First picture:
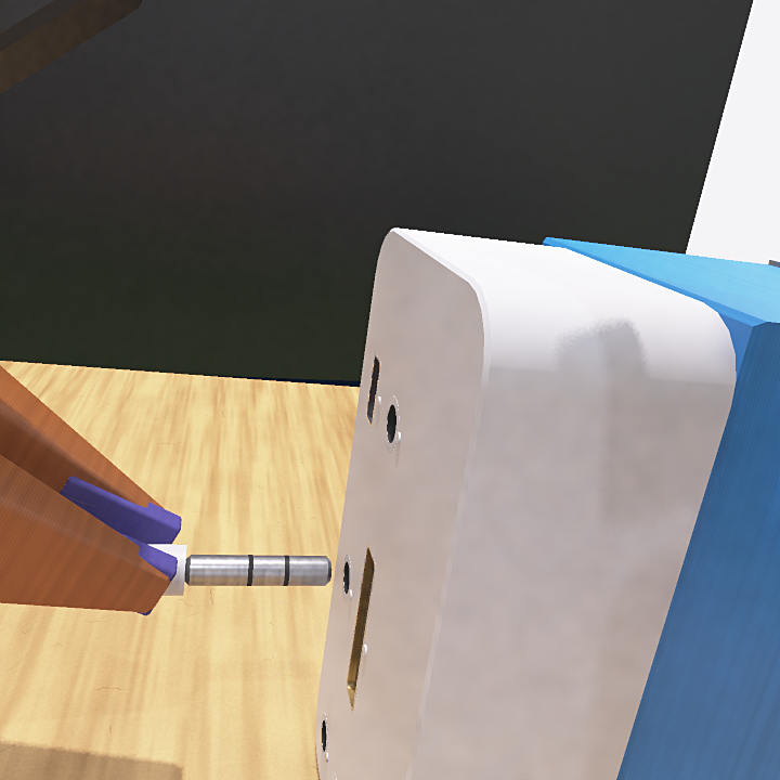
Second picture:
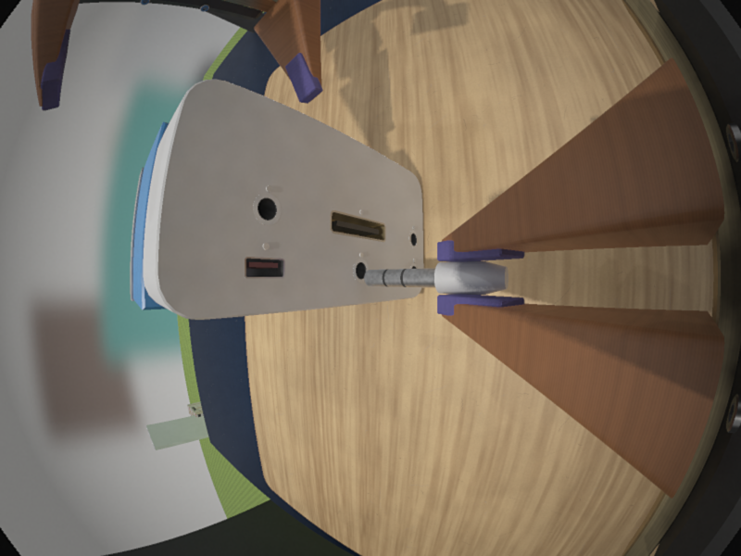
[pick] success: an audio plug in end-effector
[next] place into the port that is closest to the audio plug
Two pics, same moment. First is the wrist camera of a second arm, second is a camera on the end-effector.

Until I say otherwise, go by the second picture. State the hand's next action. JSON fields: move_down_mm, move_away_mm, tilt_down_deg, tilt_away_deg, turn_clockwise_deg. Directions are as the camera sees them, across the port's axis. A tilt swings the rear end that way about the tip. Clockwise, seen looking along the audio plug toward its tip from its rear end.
{"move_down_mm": -2.8, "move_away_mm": -0.1, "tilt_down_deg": 0, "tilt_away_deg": 0, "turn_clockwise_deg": 0}
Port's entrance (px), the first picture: (346, 577)
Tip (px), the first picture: (329, 570)
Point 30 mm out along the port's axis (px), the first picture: (201, 577)
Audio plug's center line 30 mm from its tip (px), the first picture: (185, 570)
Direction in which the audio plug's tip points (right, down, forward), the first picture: [0.97, 0.06, 0.24]
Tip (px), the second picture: (367, 278)
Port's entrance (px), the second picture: (361, 270)
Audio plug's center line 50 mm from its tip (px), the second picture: (501, 278)
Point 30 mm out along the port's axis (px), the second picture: (431, 269)
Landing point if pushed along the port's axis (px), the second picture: (361, 278)
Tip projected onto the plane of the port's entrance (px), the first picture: (344, 570)
